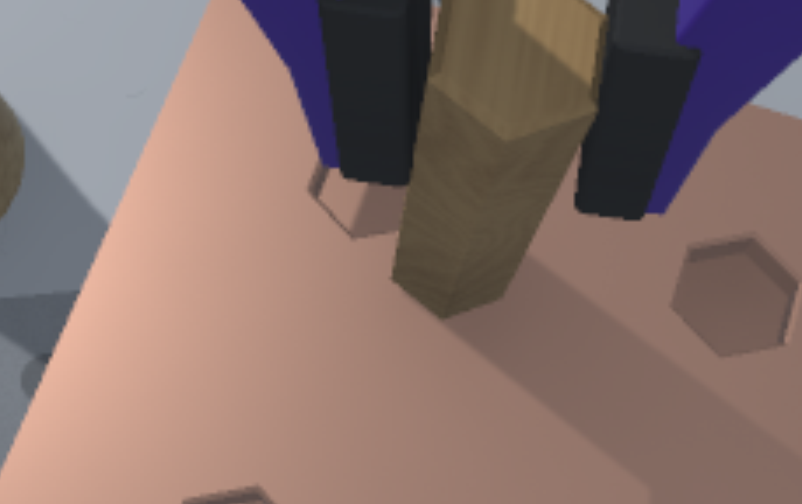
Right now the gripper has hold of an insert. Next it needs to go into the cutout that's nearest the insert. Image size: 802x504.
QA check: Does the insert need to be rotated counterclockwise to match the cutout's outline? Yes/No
No
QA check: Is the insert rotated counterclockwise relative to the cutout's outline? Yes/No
Yes
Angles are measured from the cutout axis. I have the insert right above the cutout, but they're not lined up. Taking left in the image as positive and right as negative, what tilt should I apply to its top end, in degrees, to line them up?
3°
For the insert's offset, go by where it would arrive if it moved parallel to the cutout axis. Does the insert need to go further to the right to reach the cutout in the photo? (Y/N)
N
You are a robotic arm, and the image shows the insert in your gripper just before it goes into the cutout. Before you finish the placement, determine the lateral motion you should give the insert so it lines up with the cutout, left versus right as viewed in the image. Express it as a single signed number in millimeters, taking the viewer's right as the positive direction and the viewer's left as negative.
-12 mm
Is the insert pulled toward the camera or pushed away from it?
pulled
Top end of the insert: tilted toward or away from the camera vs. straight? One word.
toward
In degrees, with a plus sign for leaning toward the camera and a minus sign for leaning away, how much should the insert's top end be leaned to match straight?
-5°
